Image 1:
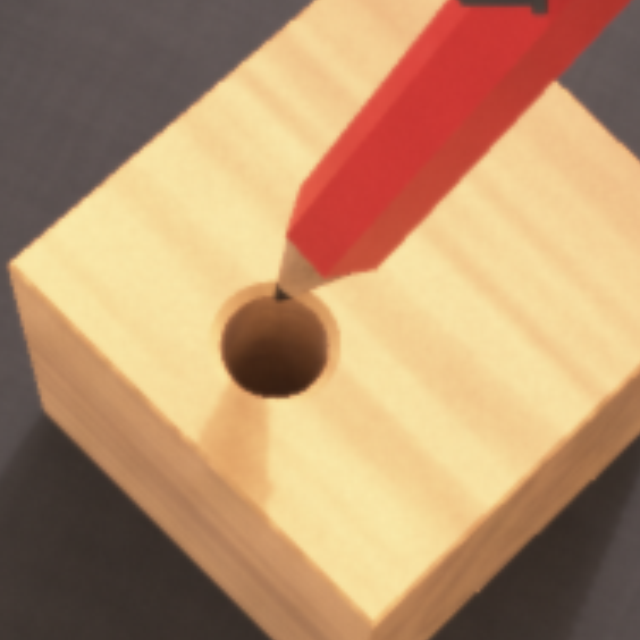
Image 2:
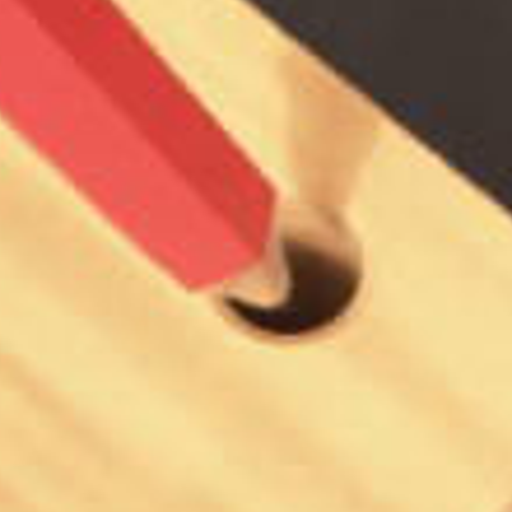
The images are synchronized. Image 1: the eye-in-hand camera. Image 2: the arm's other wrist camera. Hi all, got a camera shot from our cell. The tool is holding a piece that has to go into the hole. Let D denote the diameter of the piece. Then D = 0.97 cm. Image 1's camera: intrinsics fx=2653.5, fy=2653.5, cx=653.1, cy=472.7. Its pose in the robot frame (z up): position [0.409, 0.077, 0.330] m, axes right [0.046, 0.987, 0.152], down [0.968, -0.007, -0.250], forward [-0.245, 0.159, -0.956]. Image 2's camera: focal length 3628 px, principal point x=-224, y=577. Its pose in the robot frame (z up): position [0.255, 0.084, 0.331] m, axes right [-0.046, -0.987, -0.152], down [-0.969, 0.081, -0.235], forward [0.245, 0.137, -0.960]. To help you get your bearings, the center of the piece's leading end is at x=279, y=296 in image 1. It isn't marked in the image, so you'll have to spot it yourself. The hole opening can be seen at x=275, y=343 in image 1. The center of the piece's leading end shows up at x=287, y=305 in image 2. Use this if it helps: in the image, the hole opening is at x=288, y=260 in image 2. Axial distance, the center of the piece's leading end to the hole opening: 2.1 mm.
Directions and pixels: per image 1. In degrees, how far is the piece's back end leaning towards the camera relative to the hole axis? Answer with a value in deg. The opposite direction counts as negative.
-1
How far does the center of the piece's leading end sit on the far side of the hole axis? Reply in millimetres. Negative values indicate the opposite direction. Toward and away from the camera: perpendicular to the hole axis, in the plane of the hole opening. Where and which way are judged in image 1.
+3.9
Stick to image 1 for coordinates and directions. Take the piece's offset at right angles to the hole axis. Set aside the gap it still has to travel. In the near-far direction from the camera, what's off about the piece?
It's too far from the camera.
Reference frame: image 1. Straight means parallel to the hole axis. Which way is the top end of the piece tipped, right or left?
It's tipped right.
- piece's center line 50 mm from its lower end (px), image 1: x=451, y=96
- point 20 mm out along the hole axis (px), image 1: x=278, y=274
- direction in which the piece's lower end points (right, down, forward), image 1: [-0.39, 0.24, 0.89]
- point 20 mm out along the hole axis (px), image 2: x=283, y=160
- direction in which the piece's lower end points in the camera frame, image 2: [0.39, 0.21, 0.90]
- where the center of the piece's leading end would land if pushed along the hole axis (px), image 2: x=288, y=315
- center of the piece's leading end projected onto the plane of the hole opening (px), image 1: x=278, y=304
